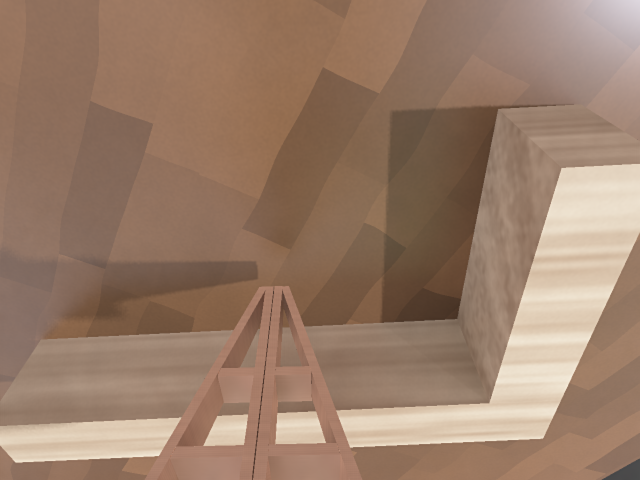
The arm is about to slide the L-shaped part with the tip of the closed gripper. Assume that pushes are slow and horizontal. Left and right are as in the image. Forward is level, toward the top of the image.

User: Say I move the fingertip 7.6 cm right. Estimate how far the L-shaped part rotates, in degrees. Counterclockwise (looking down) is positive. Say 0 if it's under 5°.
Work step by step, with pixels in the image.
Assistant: The push goes from (275, 295) to (589, 290).
In the image, it goes mostly right.
The center of mass is at (343, 354). Projected to the push's height, it's at (342, 344).
The push's line passes above the center of mass.
Pushing right, above the center of mass, turns it clockwise.
Answer: -8

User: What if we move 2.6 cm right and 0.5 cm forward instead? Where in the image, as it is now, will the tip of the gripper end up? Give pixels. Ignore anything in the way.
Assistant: (384, 277)
